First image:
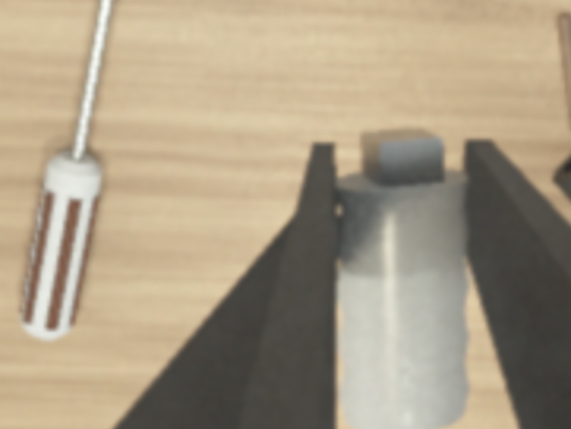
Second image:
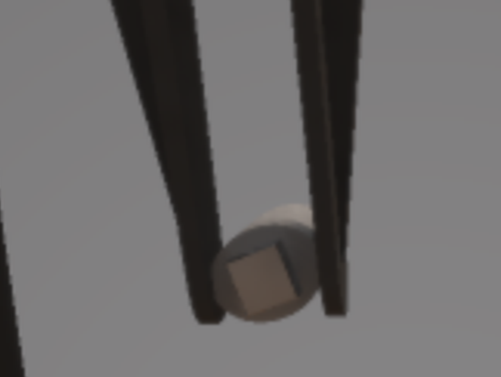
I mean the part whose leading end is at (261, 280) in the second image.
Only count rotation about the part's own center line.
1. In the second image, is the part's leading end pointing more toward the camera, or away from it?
toward

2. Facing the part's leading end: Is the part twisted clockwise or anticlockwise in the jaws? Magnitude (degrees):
anticlockwise, 17°
